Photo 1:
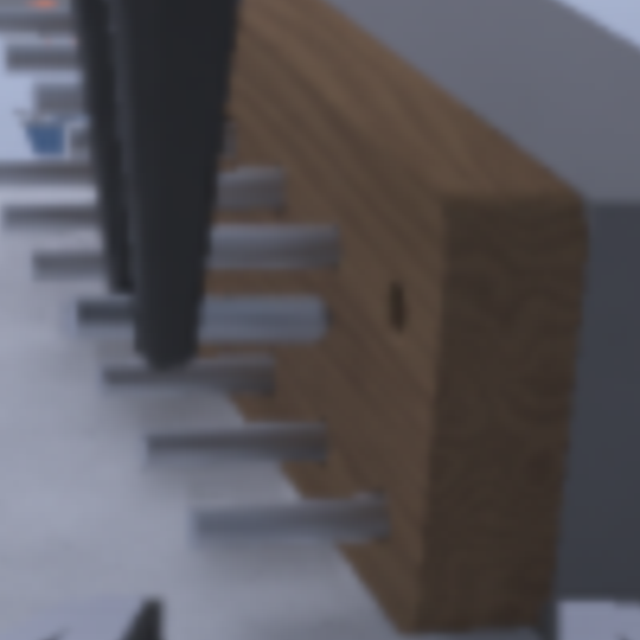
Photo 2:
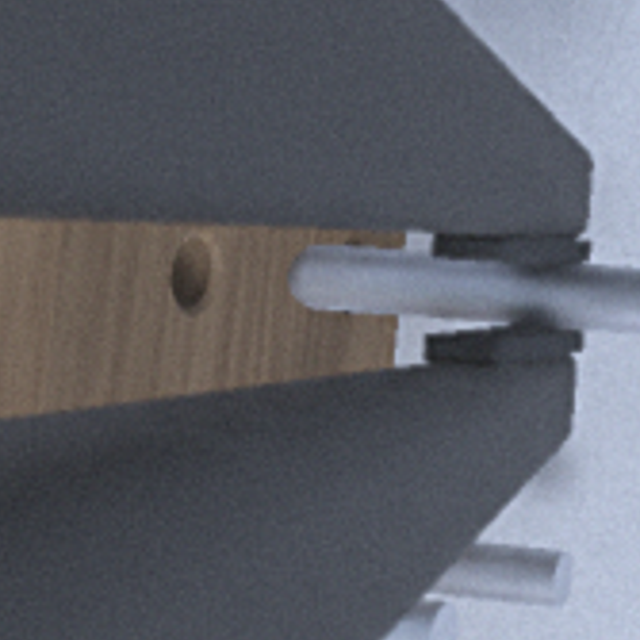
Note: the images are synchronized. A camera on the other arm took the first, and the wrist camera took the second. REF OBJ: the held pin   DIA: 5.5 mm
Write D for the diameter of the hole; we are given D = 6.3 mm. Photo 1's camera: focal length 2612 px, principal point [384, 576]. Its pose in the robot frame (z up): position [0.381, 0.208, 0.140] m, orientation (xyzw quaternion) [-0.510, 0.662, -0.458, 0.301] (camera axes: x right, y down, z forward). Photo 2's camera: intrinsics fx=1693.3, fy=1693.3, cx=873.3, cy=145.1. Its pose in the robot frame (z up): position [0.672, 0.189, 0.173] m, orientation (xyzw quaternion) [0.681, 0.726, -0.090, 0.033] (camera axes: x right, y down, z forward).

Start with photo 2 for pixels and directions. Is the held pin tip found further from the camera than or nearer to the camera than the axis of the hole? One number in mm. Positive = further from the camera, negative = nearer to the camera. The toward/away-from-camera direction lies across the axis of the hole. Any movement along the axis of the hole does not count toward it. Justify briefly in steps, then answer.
Photo 2: leading end at [293, 274], hole at [197, 273]
Photo 1: leading end at [331, 319], hole at [395, 311]
Let g be the gap along the axis, d the offset away from photo 2's camera, and s the offset downward in photo 2
s ≈ -0.5 mm
In photo 2 it looks 7.6 mm out along the axis: 0.85 g + 0.52 d = 7.6
In photo 1 it looks 0.8 mm across the axis (down is positive): 0.94 d - 0.35 s = 0.8
Solving: g = 8.5 mm, d = 0.7 mm
Answer: 0.7

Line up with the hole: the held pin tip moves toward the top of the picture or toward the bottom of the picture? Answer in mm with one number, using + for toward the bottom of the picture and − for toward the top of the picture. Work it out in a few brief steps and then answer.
Leading end at [293, 274], hole at [197, 273]
Gap along the axis ≈ 8.5 mm
Pushed straight in, it lands at [201, 267]
Its miss has a component of 6.4 px toward the top of the picture
Scale that way ≈ 11.72 px/mm
Offset = 6.4 / 11.72 = 0.5 mm
Answer: 0.5

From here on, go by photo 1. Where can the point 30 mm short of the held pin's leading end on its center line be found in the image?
[93, 317]

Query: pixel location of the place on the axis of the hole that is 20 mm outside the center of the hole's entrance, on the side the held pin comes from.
[240, 316]

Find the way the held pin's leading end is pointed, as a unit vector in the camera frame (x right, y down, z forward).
[0.95, -0.02, 0.31]

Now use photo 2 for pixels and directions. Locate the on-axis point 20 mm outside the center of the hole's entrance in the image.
[415, 290]

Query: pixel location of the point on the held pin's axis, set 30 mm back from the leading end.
[625, 300]

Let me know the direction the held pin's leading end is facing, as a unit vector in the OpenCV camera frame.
[-0.98, -0.06, 0.21]

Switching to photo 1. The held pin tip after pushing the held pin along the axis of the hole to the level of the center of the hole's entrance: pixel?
[396, 317]
